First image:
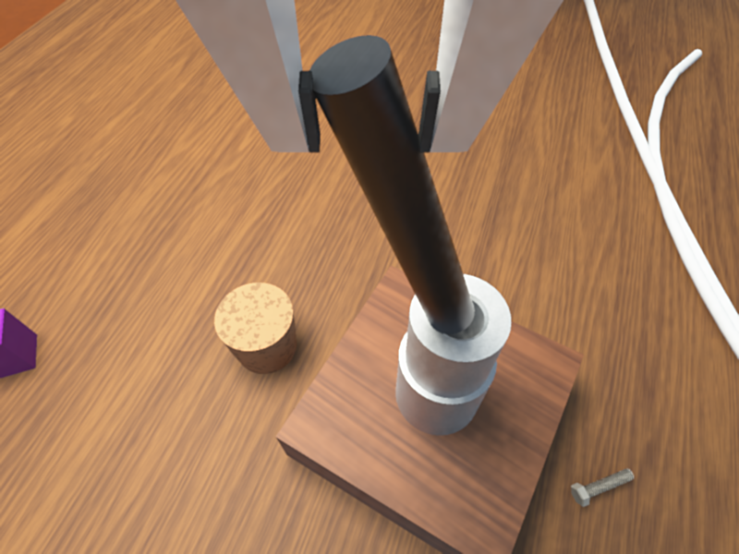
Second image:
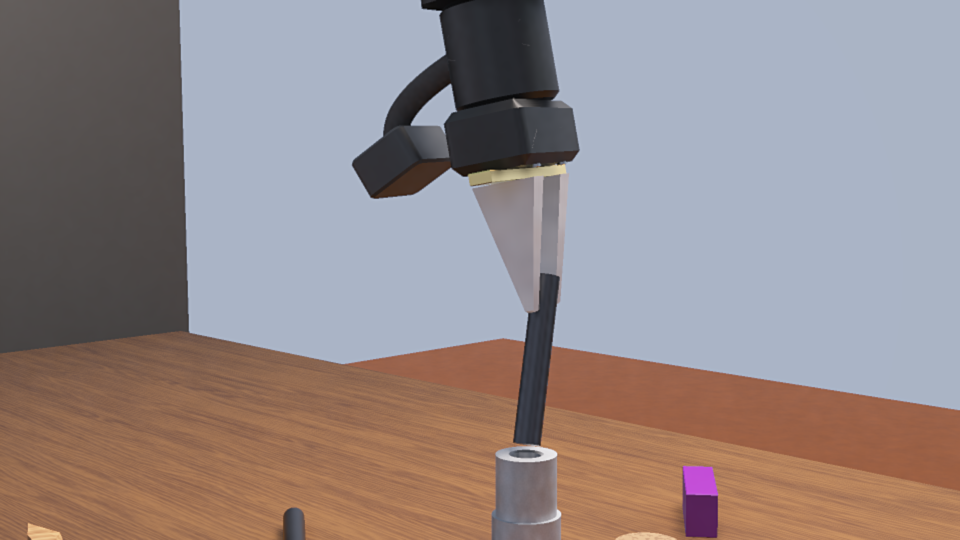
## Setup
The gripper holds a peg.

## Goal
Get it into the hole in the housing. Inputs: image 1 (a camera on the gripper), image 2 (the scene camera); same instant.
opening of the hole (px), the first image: (460, 315)
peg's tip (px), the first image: (450, 312)
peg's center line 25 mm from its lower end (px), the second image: (532, 394)
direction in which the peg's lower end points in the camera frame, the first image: [0.32, 0.52, 0.79]

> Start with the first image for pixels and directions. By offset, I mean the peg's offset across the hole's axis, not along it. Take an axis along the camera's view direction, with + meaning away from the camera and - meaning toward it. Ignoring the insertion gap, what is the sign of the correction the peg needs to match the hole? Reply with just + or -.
+
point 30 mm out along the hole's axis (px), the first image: (477, 258)
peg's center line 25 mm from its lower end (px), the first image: (432, 268)
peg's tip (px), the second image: (526, 444)
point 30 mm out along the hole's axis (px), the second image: (526, 394)

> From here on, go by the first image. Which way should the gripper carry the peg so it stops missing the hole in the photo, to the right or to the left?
It should carry it to the right.

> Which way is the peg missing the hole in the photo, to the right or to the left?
It's missing it to the left.
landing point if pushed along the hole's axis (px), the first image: (449, 319)
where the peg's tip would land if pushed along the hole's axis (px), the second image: (526, 452)

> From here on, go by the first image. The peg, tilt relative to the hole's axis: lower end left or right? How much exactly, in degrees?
17 degrees right

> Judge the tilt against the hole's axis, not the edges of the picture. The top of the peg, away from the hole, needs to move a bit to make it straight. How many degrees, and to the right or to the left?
17° to the right

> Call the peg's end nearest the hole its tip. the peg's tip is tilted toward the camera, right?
no

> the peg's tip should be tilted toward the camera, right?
yes
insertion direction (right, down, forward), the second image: [0.00, 0.99, 0.11]
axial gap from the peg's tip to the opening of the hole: 3.9 mm
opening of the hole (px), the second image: (526, 454)
